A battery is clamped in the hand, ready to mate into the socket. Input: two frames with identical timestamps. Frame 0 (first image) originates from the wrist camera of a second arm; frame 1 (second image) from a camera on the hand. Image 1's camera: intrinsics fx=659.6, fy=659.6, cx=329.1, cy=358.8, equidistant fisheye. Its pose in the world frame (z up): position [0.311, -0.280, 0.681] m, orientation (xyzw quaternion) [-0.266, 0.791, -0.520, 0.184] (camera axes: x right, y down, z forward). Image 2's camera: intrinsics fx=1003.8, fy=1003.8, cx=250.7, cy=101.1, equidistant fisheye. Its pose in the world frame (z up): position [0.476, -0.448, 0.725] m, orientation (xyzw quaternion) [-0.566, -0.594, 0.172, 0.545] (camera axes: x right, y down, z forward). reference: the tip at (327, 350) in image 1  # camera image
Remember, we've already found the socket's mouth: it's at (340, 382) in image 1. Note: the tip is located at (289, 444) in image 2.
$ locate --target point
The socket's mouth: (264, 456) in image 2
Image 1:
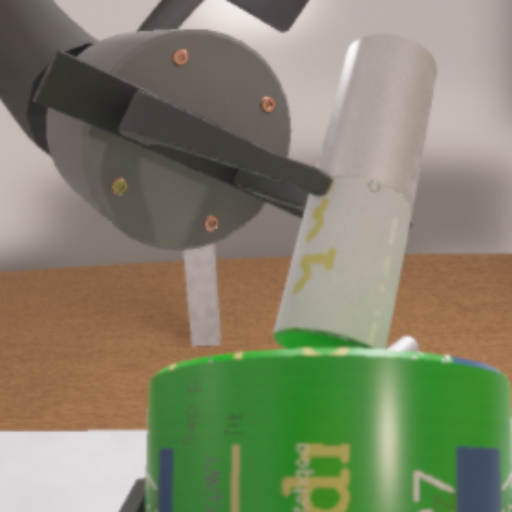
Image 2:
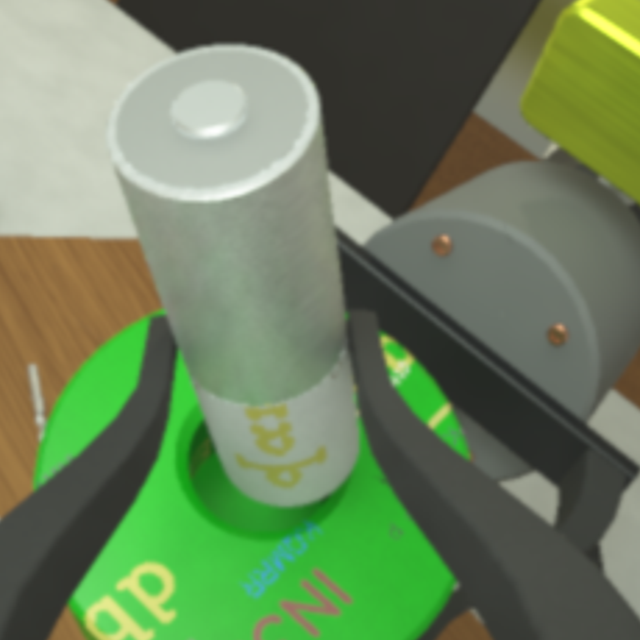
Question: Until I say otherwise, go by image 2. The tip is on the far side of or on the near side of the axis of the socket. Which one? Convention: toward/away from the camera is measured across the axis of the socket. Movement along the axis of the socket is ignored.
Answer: far side
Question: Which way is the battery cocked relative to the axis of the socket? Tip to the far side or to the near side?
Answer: near side
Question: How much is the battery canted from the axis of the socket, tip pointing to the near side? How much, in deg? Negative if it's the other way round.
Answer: 3
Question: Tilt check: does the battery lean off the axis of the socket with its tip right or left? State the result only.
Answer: right
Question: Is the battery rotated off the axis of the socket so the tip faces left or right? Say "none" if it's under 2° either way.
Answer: right
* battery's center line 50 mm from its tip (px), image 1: (376, 131)
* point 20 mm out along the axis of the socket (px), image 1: (340, 280)
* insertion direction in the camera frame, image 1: [0.00, 0.98, -0.20]
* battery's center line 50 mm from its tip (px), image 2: (240, 242)
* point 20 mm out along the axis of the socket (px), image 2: (274, 406)
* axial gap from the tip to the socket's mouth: 6 mm
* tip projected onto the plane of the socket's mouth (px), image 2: (286, 456)
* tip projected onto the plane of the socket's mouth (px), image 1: (327, 380)
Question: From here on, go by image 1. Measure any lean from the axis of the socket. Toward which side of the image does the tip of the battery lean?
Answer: Left
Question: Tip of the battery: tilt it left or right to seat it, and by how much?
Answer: Right by 12°
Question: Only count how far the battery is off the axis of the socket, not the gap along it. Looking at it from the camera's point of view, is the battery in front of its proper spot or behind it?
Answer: front
